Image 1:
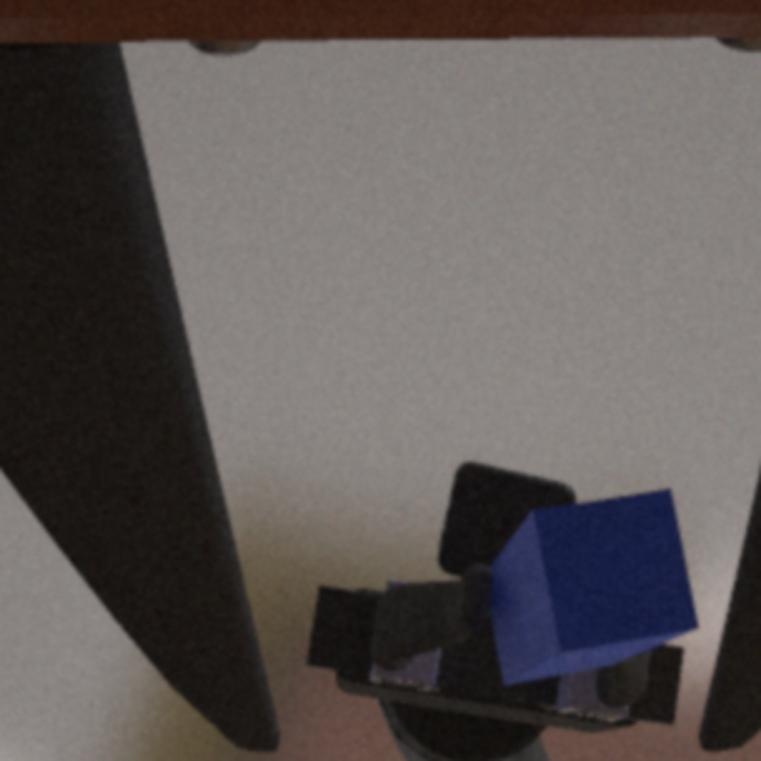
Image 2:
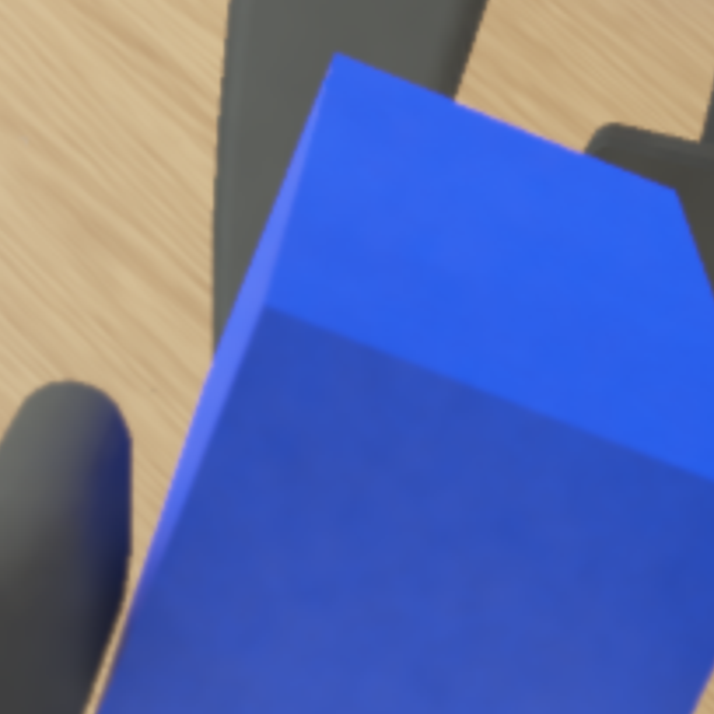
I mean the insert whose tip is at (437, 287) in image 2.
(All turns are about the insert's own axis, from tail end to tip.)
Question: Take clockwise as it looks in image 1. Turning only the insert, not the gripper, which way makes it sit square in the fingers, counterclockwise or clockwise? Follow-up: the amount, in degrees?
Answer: clockwise, 20°
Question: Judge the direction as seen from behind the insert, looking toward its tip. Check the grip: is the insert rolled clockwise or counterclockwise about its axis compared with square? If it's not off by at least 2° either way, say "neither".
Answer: clockwise
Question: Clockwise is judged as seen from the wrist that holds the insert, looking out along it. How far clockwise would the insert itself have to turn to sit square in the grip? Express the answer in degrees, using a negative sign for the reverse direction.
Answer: -20
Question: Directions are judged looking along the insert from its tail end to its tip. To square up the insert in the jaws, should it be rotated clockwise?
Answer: no
